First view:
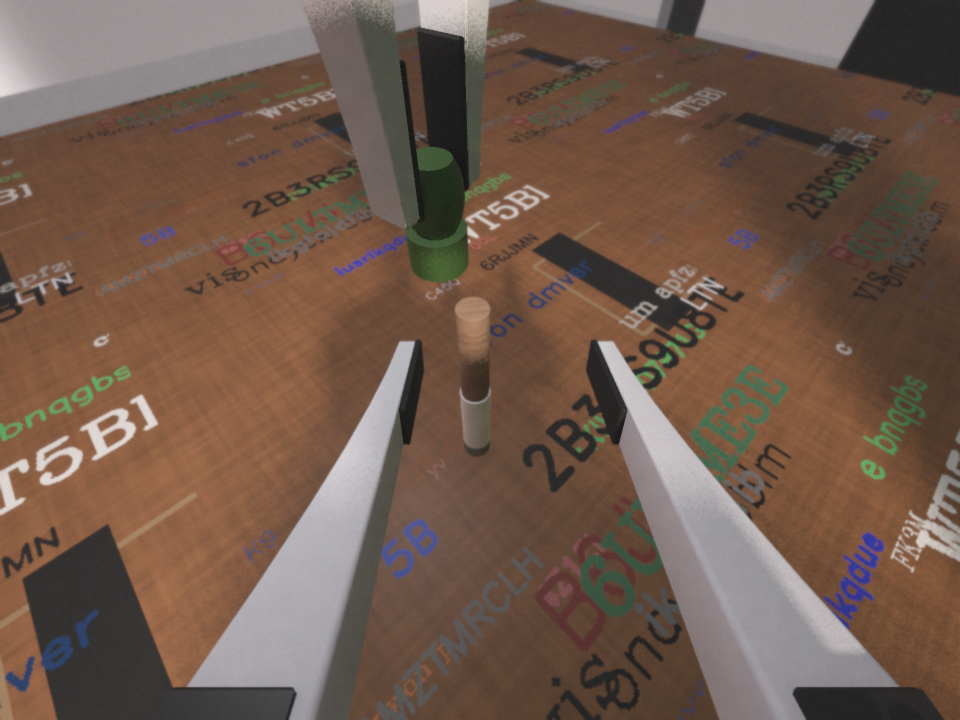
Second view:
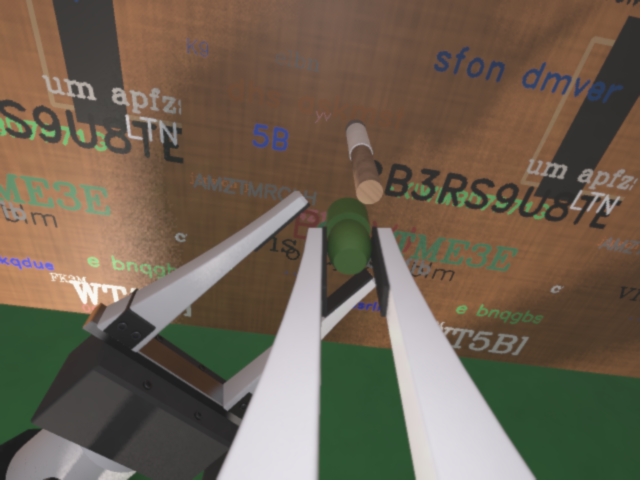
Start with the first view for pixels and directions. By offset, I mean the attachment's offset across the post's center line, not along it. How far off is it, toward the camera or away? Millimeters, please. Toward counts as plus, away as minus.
+8.3 mm

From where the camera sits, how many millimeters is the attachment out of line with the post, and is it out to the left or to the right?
10.6 mm, to the left

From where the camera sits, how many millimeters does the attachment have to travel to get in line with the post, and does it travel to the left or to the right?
10.6 mm, to the right

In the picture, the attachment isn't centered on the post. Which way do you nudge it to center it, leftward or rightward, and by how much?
Rightward, 10.6 mm
